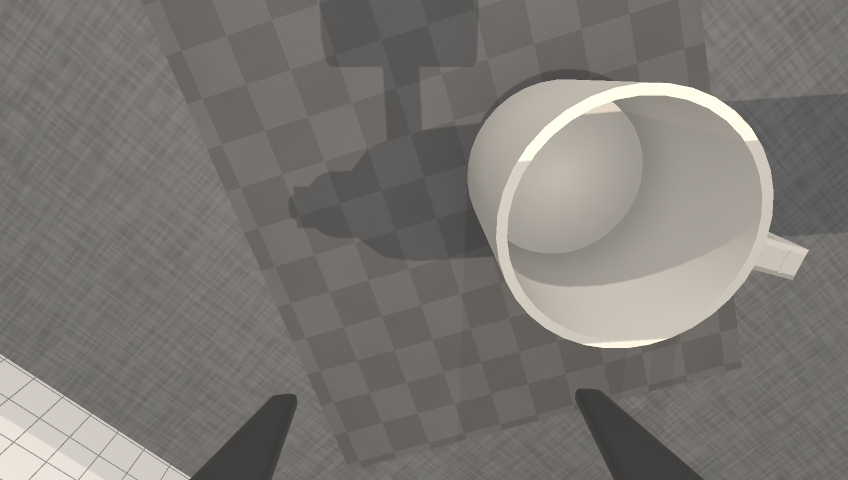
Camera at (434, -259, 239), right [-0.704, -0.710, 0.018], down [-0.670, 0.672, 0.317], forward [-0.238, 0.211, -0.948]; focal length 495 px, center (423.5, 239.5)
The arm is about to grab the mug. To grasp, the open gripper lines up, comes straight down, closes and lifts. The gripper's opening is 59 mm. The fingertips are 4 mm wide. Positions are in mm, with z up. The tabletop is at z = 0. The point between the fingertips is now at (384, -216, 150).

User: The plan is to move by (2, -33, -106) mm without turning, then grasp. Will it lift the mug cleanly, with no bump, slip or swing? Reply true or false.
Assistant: true
